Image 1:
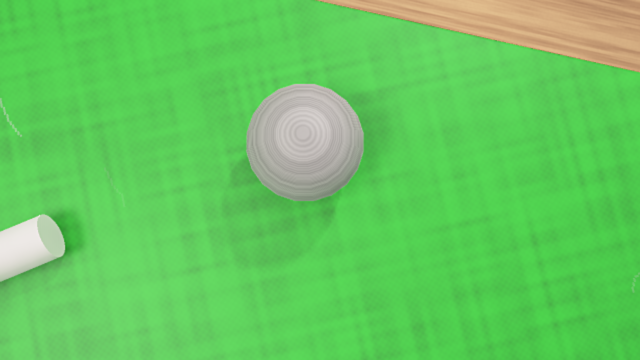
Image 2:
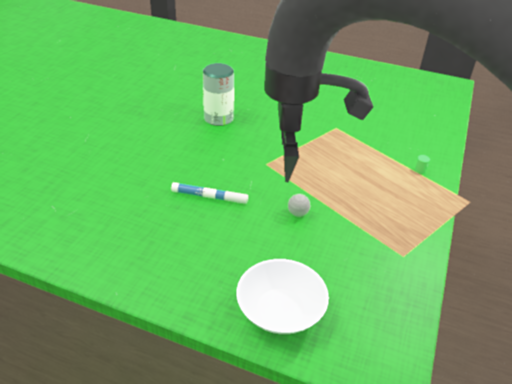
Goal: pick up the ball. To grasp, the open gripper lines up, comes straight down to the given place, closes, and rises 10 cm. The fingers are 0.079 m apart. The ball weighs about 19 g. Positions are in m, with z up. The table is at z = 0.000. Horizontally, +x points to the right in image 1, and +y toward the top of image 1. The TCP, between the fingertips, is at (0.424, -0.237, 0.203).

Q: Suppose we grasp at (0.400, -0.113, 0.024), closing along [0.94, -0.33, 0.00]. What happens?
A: It's held firmly, and lifts cleanly.
